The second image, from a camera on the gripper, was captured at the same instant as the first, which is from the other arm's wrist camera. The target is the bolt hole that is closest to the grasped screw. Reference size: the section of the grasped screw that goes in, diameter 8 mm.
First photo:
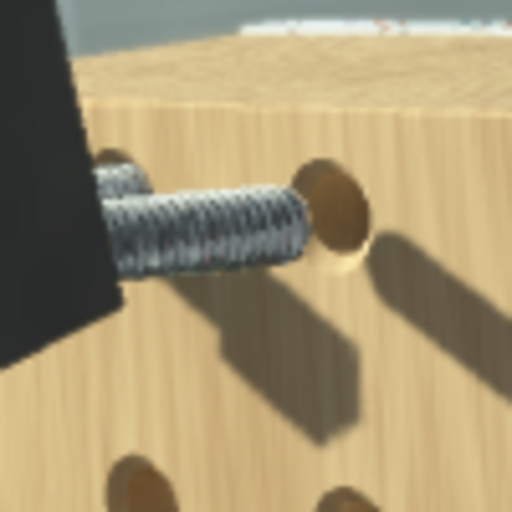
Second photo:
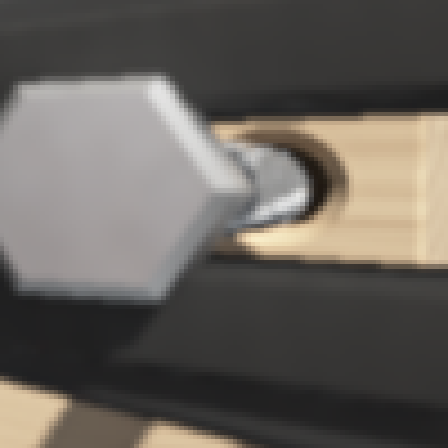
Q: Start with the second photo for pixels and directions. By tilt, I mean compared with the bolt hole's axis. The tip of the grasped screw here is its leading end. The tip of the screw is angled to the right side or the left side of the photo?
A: It is angled to the left side.
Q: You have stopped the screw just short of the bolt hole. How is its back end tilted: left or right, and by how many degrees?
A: Right, 4°
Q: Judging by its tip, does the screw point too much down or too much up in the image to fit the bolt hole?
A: down
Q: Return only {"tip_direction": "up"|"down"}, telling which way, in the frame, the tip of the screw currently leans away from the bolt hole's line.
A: {"tip_direction": "down"}
